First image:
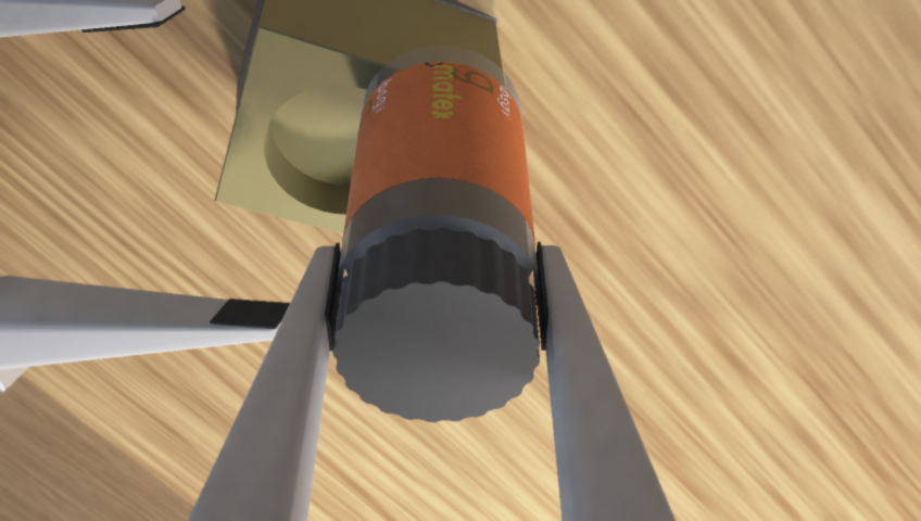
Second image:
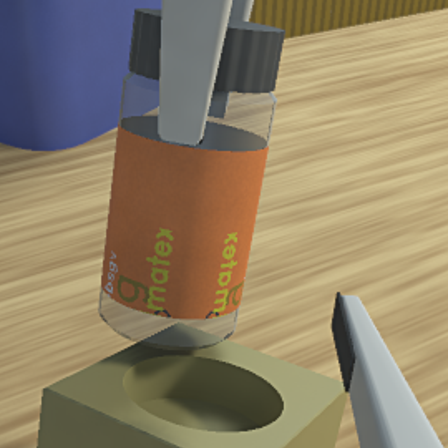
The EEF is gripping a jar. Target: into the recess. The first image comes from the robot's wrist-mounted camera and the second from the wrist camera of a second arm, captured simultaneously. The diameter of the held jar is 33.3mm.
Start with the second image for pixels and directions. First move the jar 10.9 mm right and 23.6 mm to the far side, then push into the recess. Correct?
Not yet. That move goes the wrong way. Move the jar 10.9 mm right and 23.6 mm to the near side. Then guide it straight in.
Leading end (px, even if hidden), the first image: (441, 112)
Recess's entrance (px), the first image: (342, 153)
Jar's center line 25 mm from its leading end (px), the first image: (440, 182)
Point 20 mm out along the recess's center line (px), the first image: (337, 209)
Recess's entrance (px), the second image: (203, 390)
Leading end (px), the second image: (166, 323)
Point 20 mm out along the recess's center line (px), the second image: (218, 304)
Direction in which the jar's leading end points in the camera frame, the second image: [-0.14, 0.91, 0.39]
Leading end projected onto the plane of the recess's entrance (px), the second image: (163, 340)
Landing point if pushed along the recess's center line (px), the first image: (441, 100)
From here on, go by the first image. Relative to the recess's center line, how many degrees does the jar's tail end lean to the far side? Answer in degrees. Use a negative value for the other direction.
0
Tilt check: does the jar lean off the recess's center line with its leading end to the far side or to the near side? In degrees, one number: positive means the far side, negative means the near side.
0
